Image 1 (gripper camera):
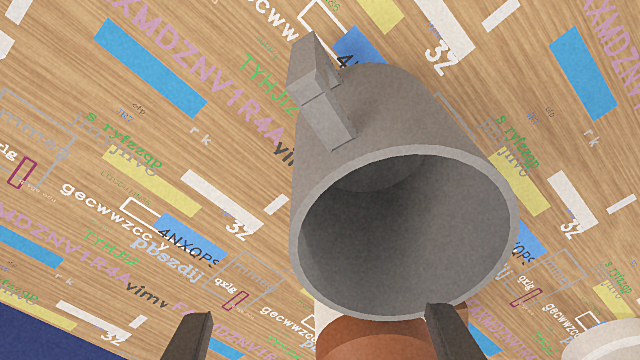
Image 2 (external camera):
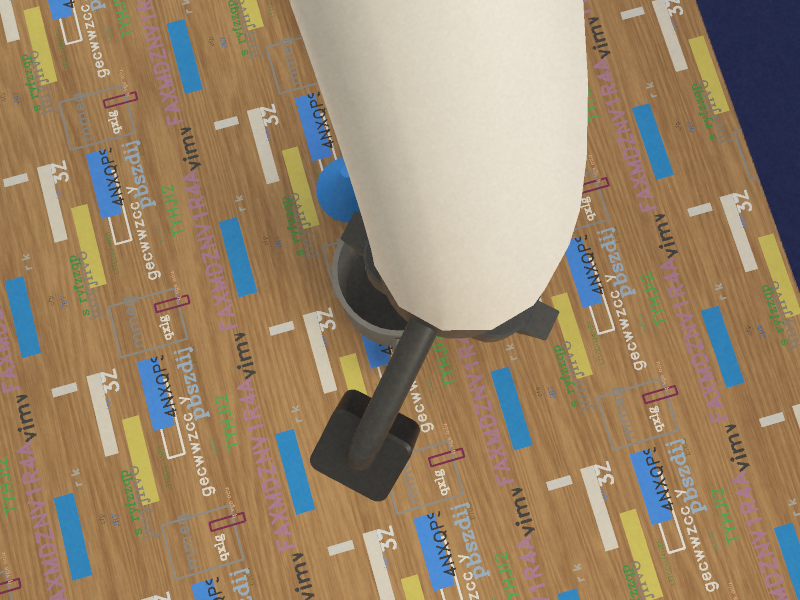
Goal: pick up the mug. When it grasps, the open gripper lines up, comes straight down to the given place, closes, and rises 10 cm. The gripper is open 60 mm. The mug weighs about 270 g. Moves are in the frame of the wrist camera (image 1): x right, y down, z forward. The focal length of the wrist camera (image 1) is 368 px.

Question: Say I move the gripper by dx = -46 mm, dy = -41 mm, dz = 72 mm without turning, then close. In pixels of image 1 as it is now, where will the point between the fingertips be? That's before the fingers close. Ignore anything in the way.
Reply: (222, 173)

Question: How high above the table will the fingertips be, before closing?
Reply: 52 mm

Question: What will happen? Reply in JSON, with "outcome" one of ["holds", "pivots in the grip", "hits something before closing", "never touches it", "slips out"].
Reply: {"outcome": "hits something before closing"}
